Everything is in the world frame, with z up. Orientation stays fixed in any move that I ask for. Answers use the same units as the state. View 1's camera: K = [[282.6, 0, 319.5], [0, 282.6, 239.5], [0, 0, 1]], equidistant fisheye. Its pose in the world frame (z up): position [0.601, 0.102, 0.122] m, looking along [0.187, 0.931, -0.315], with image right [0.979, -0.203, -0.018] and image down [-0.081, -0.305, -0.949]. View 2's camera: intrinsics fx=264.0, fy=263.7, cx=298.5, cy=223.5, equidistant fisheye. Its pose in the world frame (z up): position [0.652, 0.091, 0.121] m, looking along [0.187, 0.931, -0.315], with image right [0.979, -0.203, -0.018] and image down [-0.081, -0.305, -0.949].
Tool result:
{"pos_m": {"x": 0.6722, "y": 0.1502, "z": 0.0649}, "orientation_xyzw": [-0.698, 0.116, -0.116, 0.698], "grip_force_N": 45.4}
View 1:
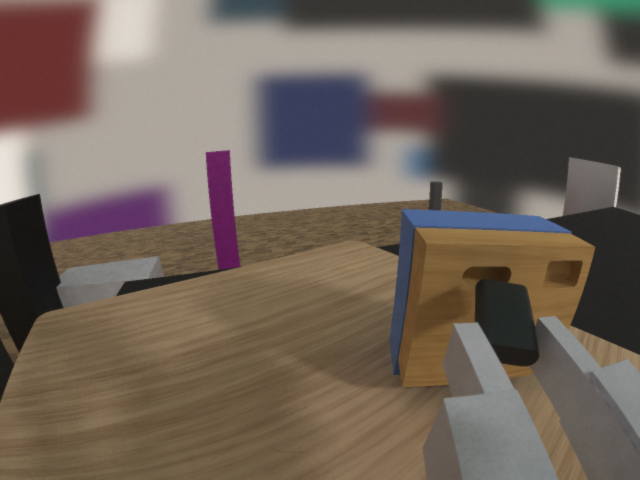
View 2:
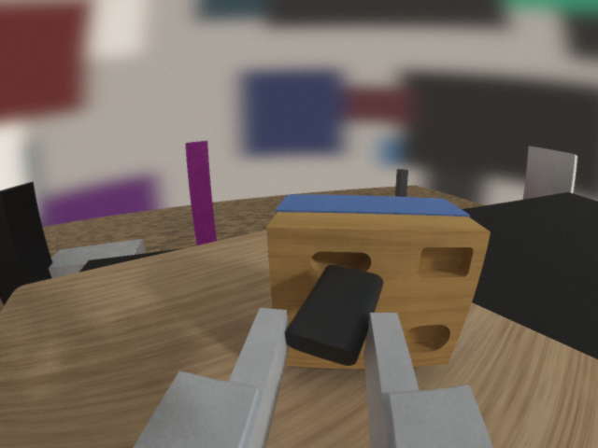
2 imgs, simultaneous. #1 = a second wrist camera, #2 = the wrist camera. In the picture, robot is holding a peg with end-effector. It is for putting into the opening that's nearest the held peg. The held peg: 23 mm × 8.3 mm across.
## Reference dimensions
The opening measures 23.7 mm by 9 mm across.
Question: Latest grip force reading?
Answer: 45.4 N
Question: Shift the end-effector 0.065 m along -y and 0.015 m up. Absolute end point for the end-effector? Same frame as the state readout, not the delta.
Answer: {"x": 0.6722, "y": 0.0852, "z": 0.0799}
